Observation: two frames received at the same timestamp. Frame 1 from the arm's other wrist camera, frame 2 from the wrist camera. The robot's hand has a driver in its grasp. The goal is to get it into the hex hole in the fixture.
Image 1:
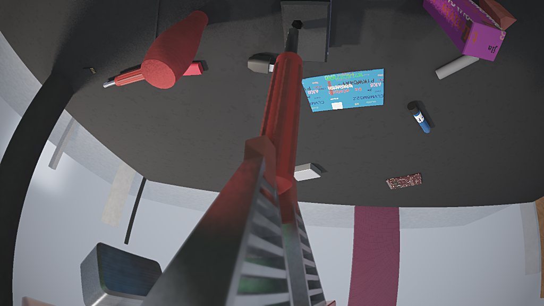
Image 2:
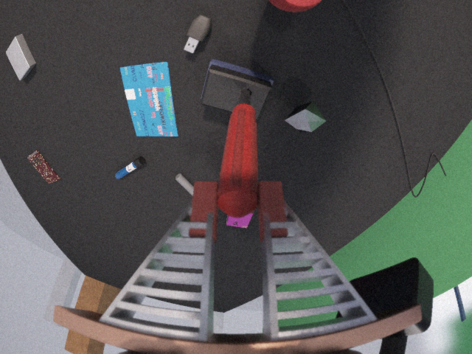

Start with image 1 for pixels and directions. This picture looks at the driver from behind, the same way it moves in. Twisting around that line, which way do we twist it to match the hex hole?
Clockwise.
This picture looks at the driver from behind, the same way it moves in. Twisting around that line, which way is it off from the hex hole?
Counterclockwise.
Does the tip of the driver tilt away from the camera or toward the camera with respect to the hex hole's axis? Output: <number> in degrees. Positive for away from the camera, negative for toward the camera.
0
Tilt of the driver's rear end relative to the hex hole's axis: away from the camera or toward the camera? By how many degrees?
0 degrees
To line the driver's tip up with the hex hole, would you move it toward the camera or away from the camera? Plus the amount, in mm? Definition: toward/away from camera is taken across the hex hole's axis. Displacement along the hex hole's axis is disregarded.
toward, 2.0 mm
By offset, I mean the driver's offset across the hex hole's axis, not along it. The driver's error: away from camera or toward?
Away from the camera.
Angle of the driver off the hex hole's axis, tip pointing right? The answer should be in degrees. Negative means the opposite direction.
0
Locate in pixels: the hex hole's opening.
(297, 24)
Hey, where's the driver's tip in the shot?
(293, 31)
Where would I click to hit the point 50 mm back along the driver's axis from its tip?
(286, 83)
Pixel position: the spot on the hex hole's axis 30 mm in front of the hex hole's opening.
(294, 49)
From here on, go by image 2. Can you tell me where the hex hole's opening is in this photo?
(246, 93)
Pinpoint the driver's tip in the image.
(245, 93)
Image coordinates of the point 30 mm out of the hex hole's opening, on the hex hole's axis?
(245, 110)
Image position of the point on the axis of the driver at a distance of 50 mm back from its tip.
(242, 128)
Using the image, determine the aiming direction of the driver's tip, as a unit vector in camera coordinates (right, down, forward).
[0.06, -0.70, 0.71]
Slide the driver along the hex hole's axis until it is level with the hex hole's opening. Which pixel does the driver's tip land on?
(245, 89)
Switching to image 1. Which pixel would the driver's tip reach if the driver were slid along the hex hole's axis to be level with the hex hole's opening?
(294, 26)
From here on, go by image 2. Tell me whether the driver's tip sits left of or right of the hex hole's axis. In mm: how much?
left, 1.1 mm
